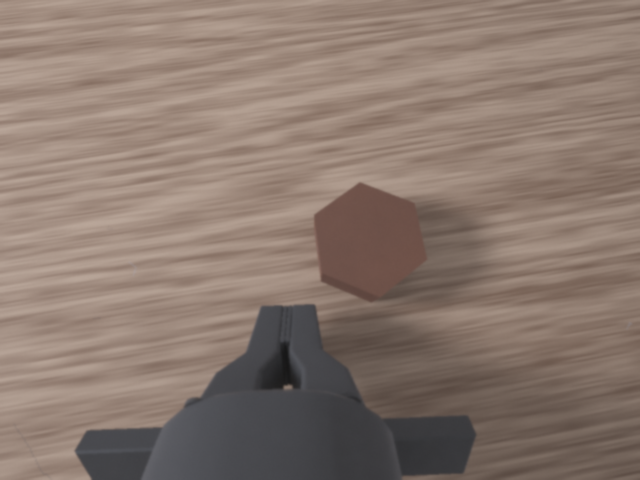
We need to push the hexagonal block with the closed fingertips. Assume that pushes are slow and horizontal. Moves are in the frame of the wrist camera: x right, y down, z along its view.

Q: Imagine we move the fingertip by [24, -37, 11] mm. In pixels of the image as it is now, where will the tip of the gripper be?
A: [349, 230]

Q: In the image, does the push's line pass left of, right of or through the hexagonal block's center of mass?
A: Left of it

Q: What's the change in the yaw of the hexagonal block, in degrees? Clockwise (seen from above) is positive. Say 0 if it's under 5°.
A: 28

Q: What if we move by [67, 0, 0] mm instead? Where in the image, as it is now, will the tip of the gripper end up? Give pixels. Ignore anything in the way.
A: [464, 327]

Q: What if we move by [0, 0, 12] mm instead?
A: [292, 319]
